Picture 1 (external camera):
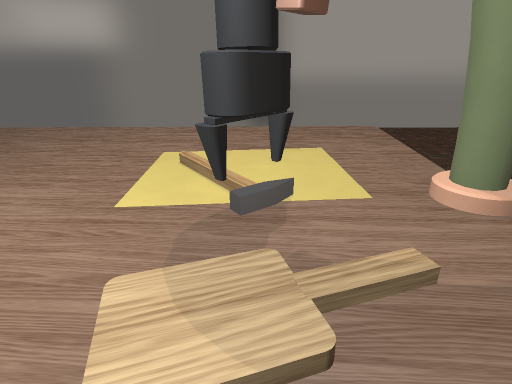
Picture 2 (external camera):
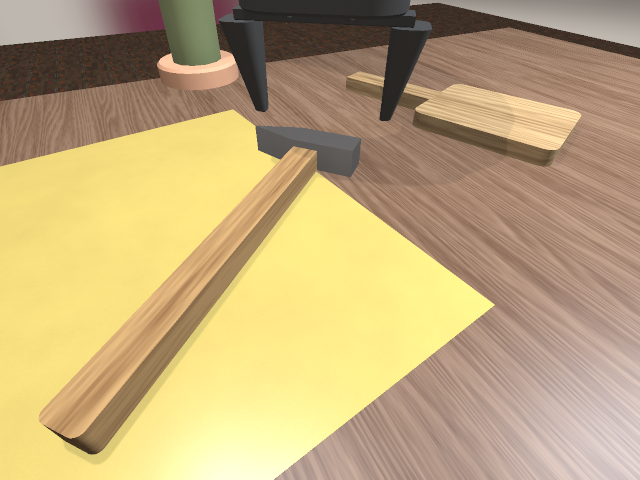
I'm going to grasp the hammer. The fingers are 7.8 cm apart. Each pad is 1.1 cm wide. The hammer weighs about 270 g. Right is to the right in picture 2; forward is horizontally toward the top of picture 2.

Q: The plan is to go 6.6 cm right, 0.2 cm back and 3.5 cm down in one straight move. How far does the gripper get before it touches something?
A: About 4.3 cm
